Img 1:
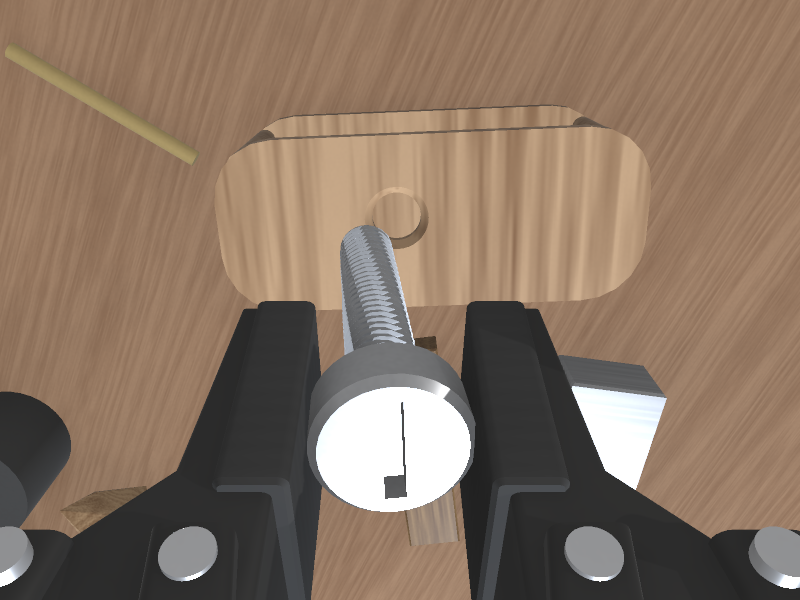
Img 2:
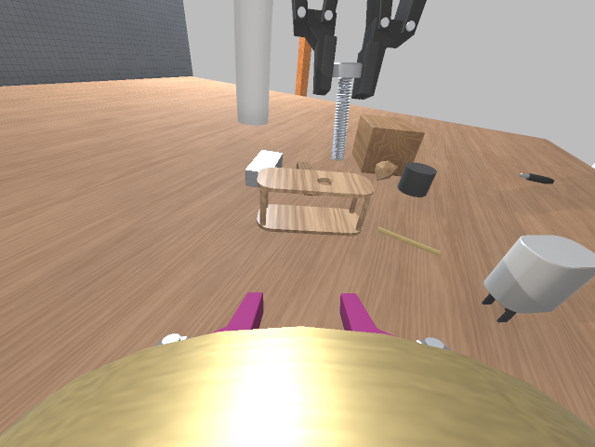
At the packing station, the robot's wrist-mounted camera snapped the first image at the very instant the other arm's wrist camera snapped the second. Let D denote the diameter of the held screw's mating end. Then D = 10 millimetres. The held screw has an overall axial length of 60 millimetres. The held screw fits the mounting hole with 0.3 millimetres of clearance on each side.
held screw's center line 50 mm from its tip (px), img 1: (386, 398)
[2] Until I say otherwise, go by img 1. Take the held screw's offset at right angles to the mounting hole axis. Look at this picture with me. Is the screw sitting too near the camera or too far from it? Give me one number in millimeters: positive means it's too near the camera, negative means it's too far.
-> -0.8 mm
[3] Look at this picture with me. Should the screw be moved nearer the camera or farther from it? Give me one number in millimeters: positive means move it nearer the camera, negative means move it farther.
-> +0.8 mm
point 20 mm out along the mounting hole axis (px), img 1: (397, 247)
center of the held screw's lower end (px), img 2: (337, 158)
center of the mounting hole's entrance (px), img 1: (396, 218)
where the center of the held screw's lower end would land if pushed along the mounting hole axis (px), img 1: (368, 220)
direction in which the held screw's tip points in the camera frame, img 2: [-0.01, 0.85, 0.53]
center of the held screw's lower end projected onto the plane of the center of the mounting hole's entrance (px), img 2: (332, 181)
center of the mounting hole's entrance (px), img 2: (325, 181)
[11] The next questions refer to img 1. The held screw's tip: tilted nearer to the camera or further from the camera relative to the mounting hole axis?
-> nearer
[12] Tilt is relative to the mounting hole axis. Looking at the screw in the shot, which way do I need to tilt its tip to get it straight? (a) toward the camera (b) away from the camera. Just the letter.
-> b
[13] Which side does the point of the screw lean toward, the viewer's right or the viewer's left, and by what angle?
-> The viewer's left, 5°
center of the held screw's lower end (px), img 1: (365, 248)
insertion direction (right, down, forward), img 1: [0.00, -0.38, 0.93]
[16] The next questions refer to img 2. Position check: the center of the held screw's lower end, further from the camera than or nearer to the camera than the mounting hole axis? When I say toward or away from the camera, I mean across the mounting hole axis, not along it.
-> further
